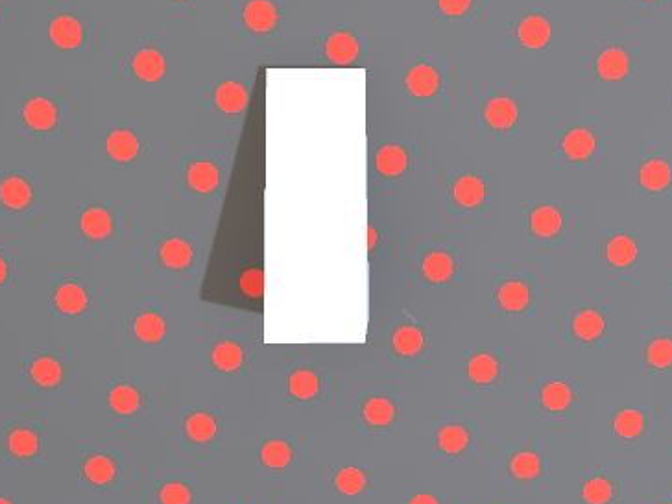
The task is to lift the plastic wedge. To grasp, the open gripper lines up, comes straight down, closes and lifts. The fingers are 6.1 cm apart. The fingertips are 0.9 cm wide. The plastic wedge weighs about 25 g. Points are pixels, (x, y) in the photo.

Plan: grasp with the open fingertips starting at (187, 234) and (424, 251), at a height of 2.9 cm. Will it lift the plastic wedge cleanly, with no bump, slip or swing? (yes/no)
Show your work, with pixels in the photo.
Way in: clear.
Between the pads: nothing. They close 1.0 cm short of it.
Answer: no
